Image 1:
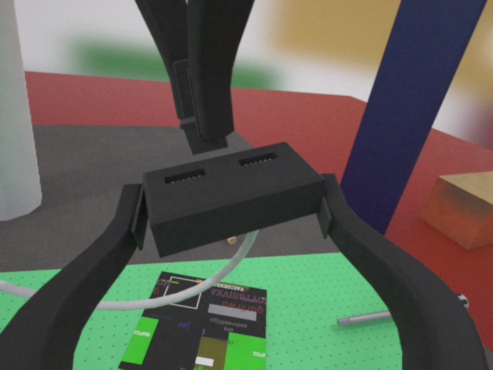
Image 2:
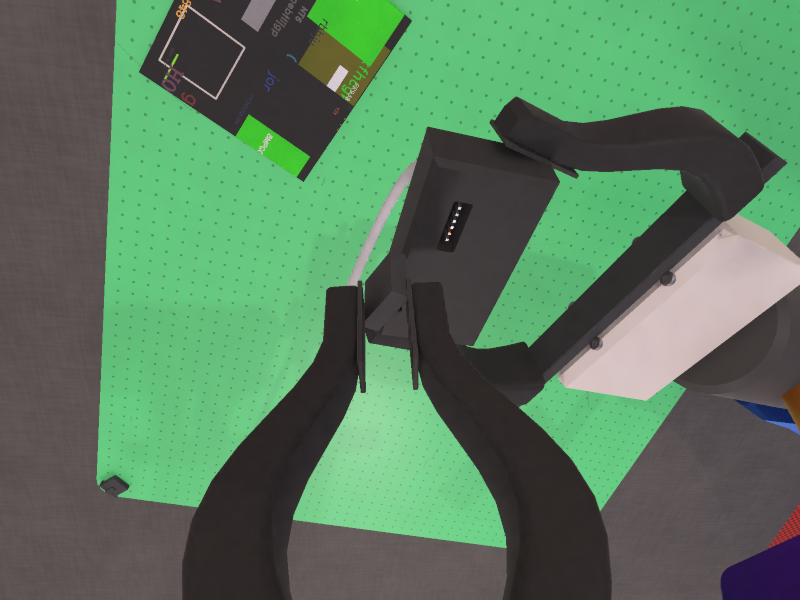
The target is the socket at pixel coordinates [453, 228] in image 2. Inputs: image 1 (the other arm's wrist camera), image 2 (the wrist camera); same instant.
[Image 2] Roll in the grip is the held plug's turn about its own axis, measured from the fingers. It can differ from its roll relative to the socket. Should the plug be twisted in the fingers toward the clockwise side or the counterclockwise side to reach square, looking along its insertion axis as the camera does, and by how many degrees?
the counterclockwise side, 30.4 degrees
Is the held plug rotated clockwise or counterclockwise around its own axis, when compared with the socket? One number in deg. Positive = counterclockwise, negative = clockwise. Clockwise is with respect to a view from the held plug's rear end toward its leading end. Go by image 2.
-15.4
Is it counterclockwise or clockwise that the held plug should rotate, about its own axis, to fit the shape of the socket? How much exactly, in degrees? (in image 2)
counterclockwise, 15.4°
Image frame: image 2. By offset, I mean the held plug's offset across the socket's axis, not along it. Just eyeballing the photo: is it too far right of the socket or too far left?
It's too far left.
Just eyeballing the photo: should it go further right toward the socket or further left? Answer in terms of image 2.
It should go further right.
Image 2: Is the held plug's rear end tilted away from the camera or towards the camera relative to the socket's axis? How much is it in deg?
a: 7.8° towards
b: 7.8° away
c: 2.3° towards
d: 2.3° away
b
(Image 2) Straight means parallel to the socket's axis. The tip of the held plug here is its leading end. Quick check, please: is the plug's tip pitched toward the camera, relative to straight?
Yes
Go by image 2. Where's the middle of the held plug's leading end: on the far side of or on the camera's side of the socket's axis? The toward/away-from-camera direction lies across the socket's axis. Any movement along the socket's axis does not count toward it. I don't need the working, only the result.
far side
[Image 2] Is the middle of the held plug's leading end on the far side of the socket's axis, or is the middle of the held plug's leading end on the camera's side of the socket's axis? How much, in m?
far side, 0.009 m
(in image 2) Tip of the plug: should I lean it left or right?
Left.
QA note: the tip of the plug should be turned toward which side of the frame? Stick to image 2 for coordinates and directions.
Left
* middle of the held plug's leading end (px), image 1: [210, 148]
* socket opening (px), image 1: [258, 159]
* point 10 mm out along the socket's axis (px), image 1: [256, 135]
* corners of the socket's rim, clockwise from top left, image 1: [237, 160], [273, 152], [278, 157], [241, 166]
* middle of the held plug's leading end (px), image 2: [385, 268]
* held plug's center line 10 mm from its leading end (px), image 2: [384, 298]
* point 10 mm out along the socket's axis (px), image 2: [459, 253]
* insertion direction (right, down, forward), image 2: [-0.05, -0.70, 0.71]
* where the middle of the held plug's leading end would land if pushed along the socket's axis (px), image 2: [384, 265]
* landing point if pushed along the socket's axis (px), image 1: [211, 151]
